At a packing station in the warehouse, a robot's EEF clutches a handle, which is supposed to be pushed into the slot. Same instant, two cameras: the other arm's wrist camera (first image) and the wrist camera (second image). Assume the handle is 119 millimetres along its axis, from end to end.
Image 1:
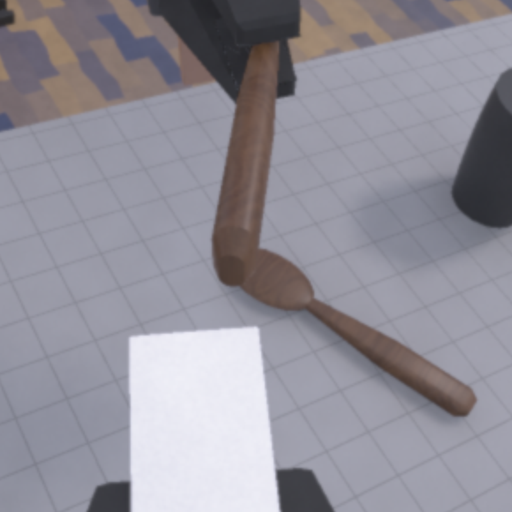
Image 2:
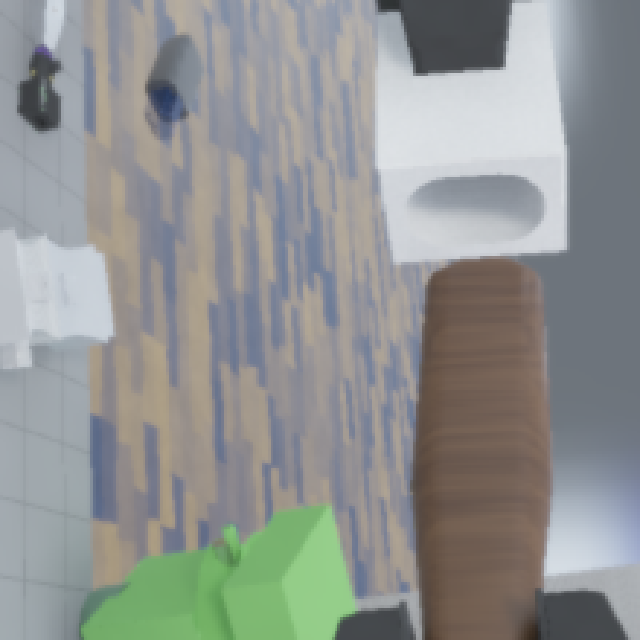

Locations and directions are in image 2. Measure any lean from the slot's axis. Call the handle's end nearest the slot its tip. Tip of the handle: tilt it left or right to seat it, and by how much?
Left by 2.5°
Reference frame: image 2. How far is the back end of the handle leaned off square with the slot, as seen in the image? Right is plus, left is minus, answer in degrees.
-2.5°
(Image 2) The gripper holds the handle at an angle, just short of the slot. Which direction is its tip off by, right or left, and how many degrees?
Right, 2.5 degrees
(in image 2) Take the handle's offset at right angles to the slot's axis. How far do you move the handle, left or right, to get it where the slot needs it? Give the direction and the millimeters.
1 mm left
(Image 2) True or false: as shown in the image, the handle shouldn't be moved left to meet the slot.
False
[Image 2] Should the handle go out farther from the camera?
Yes
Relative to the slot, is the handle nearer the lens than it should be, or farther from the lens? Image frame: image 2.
Nearer
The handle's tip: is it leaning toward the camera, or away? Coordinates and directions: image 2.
away
